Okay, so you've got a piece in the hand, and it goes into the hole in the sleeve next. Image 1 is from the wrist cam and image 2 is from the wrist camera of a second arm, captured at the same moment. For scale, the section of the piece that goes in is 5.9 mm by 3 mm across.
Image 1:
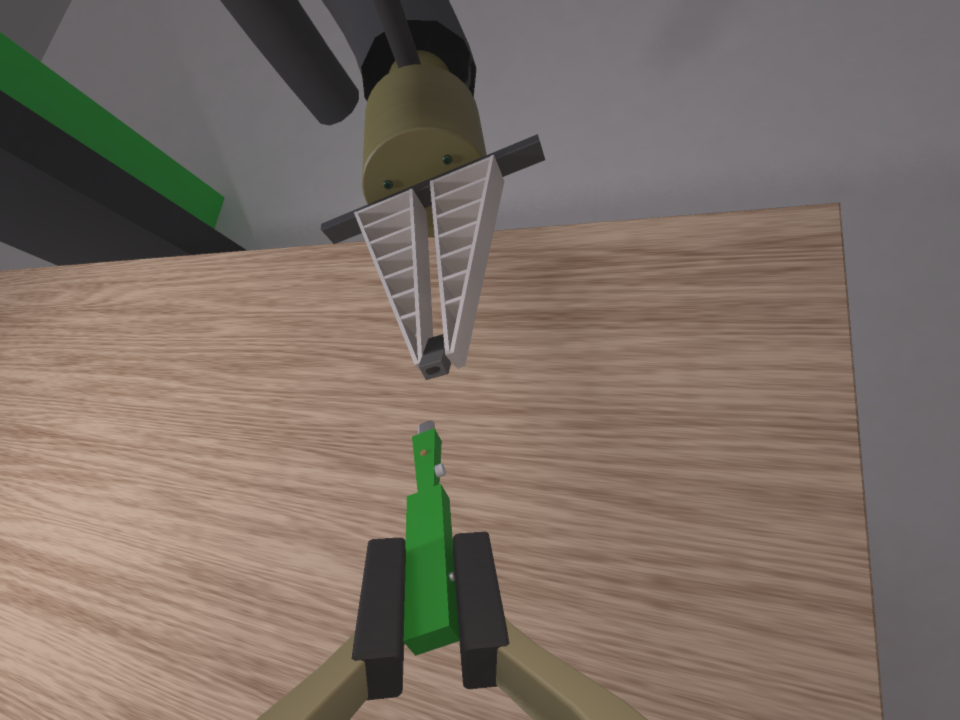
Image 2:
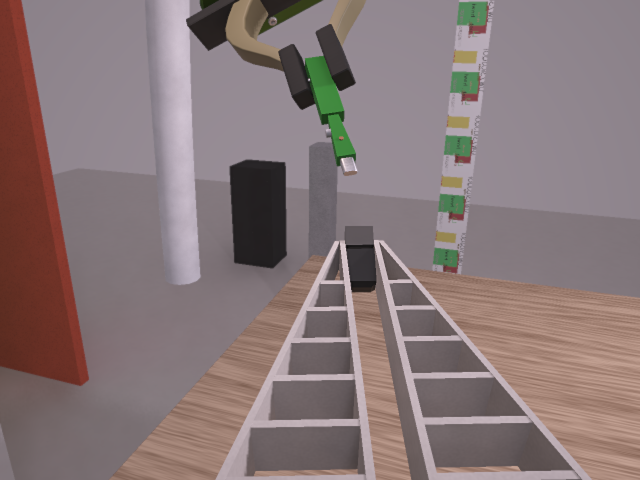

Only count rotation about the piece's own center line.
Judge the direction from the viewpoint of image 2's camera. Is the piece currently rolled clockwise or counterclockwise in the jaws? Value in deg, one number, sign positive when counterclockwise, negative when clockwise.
-23
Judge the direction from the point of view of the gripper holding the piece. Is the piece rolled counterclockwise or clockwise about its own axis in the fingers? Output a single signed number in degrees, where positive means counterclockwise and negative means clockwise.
23
